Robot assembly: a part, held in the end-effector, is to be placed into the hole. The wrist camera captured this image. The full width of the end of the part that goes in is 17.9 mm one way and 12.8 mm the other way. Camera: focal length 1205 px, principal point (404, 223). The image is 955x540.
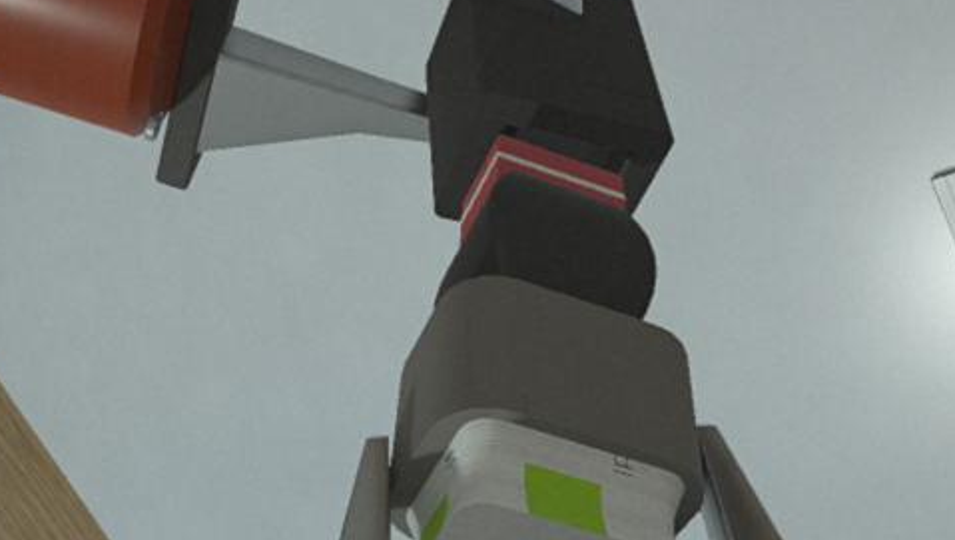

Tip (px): (541, 187)
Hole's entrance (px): (551, 176)
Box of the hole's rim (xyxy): [474, 126, 631, 223]
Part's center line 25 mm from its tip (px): (541, 317)
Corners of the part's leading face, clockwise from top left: (501, 134), (618, 175), (579, 236), (466, 199)
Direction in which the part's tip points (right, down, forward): [0.09, -0.65, 0.75]
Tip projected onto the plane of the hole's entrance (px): (533, 136)
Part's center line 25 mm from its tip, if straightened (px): (563, 322)
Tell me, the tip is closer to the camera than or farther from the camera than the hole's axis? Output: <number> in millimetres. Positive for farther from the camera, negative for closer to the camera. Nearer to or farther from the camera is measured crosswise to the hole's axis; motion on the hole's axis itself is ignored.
-8.2
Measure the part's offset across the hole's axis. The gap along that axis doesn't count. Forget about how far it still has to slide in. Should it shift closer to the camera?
No
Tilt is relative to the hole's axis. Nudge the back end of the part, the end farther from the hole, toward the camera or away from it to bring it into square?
Away from it
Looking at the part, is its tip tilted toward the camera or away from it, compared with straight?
away
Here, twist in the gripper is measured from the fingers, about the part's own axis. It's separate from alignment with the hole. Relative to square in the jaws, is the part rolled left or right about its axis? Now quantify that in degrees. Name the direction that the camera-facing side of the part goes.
21 deg right
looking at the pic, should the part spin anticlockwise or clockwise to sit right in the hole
anticlockwise
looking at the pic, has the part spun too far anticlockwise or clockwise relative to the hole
clockwise
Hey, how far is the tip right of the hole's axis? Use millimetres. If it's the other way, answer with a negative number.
-1.7
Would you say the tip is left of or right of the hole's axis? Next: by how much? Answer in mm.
1.7 mm left
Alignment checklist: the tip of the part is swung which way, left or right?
right
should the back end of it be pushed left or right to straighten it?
right
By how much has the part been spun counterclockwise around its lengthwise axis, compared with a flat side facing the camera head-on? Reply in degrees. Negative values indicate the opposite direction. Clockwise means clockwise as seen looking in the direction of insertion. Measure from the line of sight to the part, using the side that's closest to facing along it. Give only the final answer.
-24
